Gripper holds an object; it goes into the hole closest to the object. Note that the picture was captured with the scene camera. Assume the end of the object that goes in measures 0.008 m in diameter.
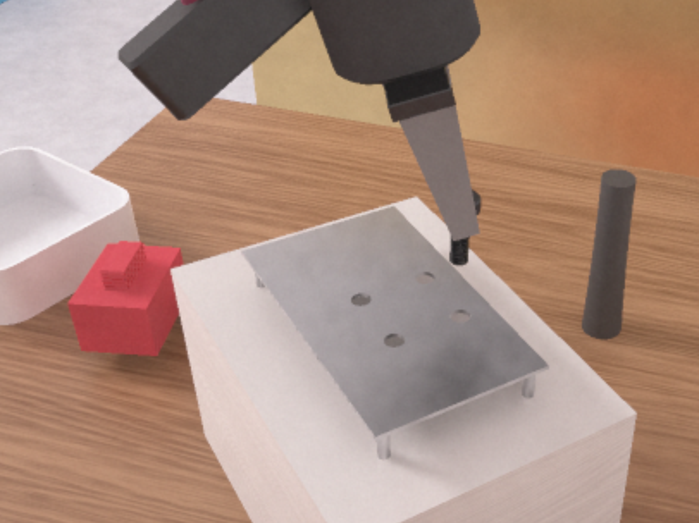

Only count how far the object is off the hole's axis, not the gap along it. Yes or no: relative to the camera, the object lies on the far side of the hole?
Yes
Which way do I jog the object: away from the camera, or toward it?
toward
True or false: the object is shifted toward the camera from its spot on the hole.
False
